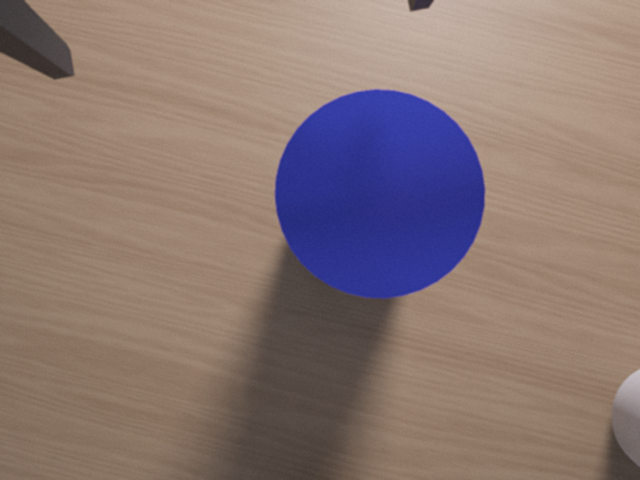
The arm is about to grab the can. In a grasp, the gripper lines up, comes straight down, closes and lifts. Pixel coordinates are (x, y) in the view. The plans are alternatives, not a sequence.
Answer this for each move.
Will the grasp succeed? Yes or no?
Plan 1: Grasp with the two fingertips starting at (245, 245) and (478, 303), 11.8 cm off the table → No
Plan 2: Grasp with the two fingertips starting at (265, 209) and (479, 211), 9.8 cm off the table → Yes
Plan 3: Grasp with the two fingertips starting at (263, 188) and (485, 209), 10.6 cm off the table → Yes
